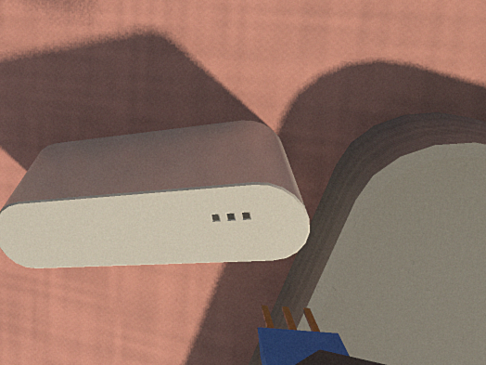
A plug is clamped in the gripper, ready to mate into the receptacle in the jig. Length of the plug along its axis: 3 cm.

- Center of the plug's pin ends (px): (285, 309)
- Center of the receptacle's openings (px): (230, 216)
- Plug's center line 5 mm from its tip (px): (293, 332)
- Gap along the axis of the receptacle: 21.5 mm
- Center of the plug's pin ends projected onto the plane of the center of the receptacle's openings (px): (265, 219)
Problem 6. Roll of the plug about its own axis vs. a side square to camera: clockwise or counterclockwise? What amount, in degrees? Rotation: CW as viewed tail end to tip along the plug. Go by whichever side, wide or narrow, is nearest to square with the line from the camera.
14° clockwise
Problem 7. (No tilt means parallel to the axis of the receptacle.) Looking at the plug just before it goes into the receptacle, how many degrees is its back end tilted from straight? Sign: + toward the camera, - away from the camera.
+10°
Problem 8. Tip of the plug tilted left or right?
Left
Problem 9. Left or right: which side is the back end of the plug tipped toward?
Right
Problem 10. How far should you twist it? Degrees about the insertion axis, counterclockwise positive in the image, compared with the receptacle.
+7
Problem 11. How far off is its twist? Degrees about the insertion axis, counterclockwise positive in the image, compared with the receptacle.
-7
